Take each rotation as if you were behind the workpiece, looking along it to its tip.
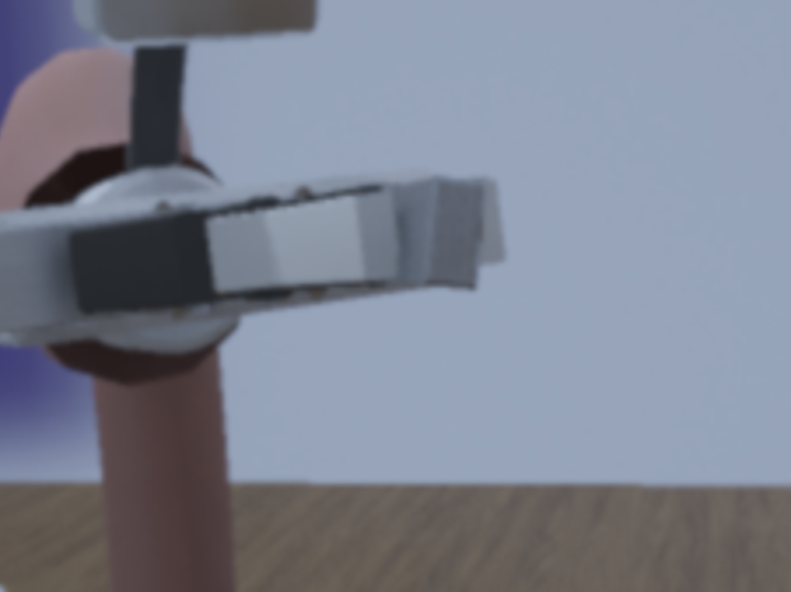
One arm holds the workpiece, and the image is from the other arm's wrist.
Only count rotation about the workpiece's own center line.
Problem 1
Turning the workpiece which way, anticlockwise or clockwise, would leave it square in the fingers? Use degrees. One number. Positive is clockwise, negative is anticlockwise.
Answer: +12
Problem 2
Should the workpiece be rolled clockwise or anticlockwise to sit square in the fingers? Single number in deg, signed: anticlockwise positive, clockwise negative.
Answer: -12
